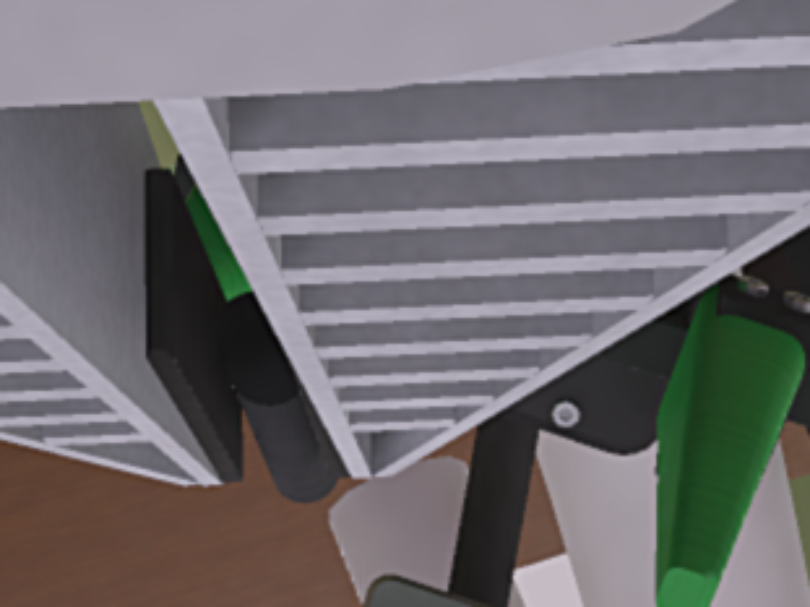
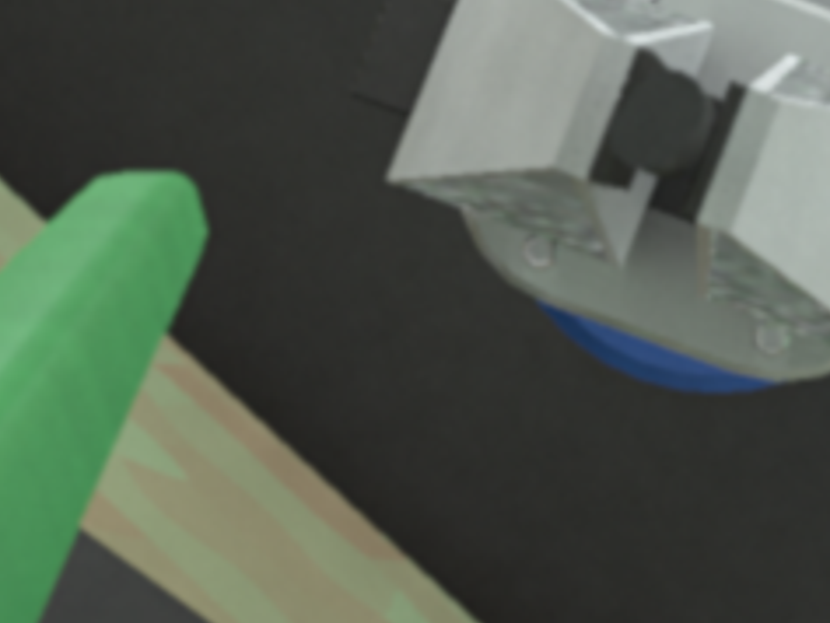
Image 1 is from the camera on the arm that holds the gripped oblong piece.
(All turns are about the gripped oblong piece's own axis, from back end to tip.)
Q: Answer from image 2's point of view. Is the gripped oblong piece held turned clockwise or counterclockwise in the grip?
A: clockwise

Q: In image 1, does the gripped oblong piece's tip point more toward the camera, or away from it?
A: away
